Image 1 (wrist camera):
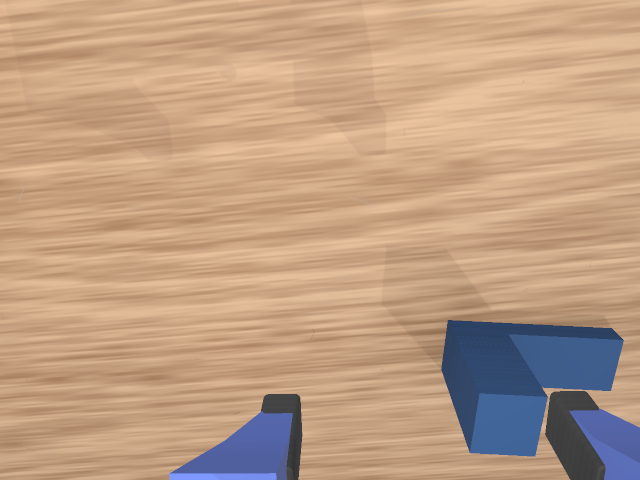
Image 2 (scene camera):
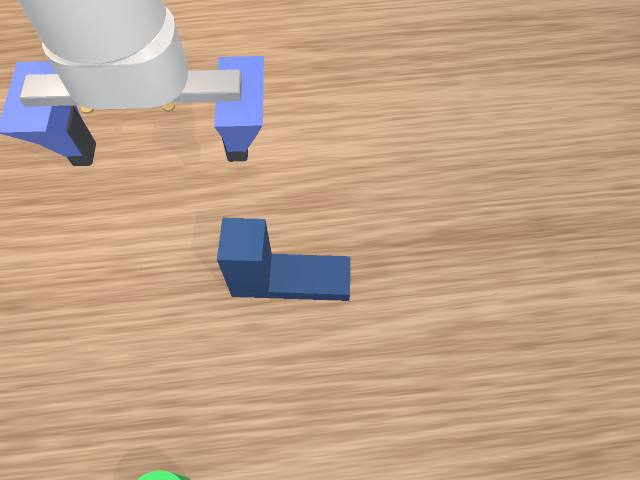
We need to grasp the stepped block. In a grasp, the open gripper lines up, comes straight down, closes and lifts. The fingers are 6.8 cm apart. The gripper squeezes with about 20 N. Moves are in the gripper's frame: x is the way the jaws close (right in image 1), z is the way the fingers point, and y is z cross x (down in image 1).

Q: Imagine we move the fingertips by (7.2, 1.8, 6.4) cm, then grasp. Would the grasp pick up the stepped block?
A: No
